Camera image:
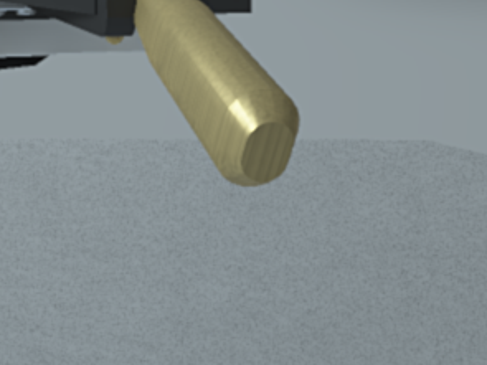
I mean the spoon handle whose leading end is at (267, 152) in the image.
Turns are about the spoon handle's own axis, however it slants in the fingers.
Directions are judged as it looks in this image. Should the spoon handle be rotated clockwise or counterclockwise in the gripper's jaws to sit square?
counterclockwise
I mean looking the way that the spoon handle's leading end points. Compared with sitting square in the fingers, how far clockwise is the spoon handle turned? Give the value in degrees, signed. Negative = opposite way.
-11
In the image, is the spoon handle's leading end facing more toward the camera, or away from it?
toward
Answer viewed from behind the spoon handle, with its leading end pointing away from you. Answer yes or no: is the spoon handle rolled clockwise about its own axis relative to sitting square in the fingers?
no
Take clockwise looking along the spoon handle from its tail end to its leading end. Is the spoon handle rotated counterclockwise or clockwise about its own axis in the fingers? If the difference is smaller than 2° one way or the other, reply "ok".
counterclockwise
